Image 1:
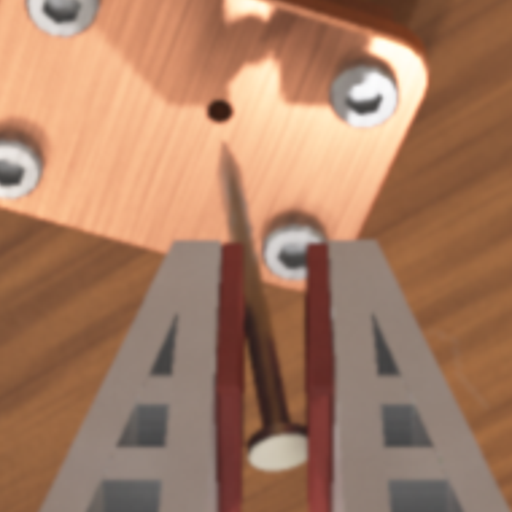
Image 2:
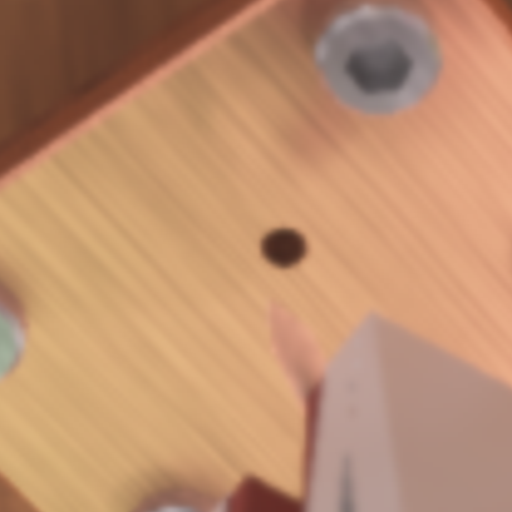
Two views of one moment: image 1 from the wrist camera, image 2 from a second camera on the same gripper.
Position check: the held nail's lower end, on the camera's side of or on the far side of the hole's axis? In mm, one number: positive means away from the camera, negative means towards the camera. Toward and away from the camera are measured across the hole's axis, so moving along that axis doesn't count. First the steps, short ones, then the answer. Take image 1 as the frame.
Image 1: leading end at (223, 141), hole at (219, 111)
Image 2: leading end at (271, 303), hole at (284, 247)
Let g be the gap along the axis, d the offset away from image 1's camera, and s the offset to the right in image 1
s ≈ 0.4 mm
In image 1 it looks 2.5 mm out along the axis: 0.53 g + 0.85 d = 2.5
In image 2 it looks -0.5 mm across the axis (right is positive): 0.84 d + 0.54 s = -0.5
Solving: g = 6.1 mm, d = -0.9 mm
So: -0.9
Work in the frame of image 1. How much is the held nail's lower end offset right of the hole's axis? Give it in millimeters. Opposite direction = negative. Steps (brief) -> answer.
Leading end at (223, 141), hole at (219, 111)
Gap along the axis ≈ 6.1 mm
Pushed straight in, it lands at (225, 103)
Its miss has a component of 5.0 px right
Scale that way ≈ 11.33 px/mm
Offset = 5.0 / 11.33 = 0.4 mm
So: 0.4
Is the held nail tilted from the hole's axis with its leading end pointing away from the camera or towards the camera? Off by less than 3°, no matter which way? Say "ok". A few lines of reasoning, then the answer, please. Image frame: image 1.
Leading end at (223, 141)
20 mm back along its center line: (260, 340)
If it were straight, that would be at (215, 290)
The difference has a component of 57.6 px away from the camera
At about 10.61 px/mm, that's 57.6 / 10.61 = 5.4 mm
Its rear end leans asin(5.4 / 20) = 16° that way, so its leading end points towards the camera
So: towards
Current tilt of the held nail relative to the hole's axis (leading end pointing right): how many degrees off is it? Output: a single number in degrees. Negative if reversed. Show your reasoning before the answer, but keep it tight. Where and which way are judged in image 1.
Leading end at (223, 141)
20 mm back along its center line: (260, 340)
If it were straight, that would be at (215, 290)
The difference has a component of 48.8 px right
At about 13.4 px/mm, that's 48.8 / 13.4 = 3.6 mm
Its rear end leans asin(3.6 / 20) = 10° that way, so its leading end points left
So: -10
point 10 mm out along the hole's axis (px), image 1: (216, 175)
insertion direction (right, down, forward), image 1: [0.00, -0.46, 0.89]
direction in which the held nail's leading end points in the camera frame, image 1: [-0.16, -0.69, 0.71]
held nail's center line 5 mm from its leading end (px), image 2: (302, 361)
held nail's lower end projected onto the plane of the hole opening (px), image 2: (276, 233)
